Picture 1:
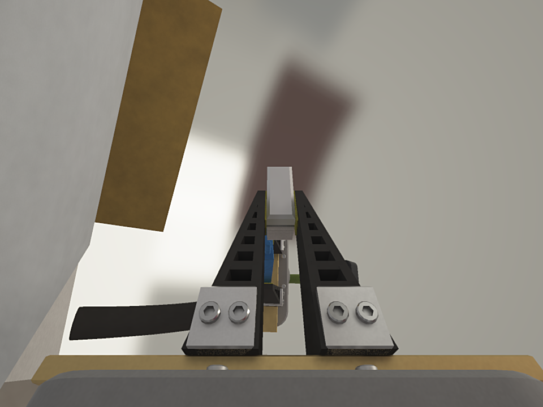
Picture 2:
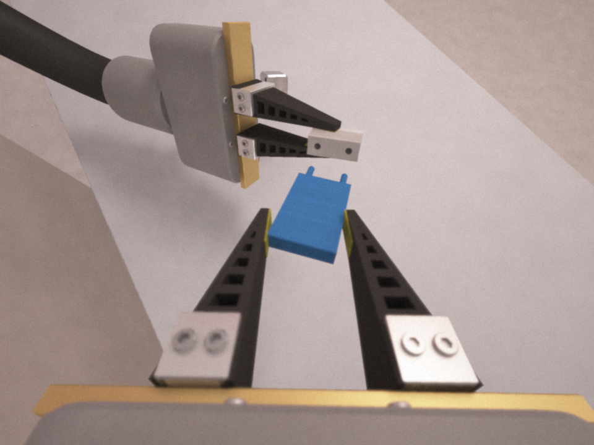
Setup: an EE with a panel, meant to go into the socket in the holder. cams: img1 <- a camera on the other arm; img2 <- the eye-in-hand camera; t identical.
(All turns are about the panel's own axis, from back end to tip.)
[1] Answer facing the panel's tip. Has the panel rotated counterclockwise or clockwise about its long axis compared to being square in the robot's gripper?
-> counterclockwise
